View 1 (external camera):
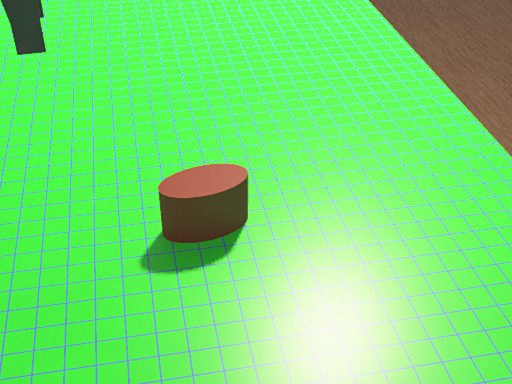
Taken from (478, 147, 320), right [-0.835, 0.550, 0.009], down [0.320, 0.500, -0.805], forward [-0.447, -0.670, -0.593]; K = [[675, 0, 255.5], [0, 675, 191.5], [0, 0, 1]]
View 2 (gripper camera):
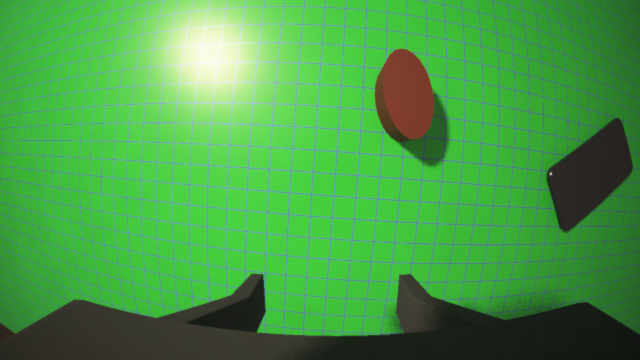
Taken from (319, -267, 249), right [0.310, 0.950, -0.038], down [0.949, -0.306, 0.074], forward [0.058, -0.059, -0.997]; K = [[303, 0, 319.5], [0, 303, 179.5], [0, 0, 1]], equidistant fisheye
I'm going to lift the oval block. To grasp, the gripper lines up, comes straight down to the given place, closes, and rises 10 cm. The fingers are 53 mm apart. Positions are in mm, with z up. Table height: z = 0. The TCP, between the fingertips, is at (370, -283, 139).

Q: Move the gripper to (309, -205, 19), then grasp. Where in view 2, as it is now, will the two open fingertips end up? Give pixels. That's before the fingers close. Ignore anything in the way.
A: (370, 120) and (435, 122)

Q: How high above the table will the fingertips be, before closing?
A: 19 mm

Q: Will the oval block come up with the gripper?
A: Yes.

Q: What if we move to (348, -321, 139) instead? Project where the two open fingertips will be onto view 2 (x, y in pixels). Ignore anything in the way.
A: (168, 264) and (289, 273)

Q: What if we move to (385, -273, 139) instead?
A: (300, 319) and (428, 316)
